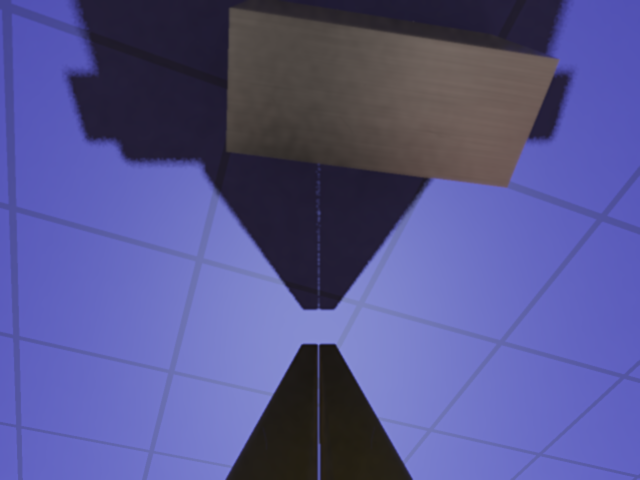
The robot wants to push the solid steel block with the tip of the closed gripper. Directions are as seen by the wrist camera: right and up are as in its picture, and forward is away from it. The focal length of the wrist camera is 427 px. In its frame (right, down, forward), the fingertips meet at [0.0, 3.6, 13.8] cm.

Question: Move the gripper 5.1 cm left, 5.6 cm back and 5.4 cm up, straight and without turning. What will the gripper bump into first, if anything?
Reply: Nothing

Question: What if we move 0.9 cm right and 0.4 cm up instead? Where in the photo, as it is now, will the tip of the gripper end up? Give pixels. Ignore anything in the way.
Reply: [347, 339]

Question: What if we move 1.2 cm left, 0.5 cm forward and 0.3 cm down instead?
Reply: [281, 356]
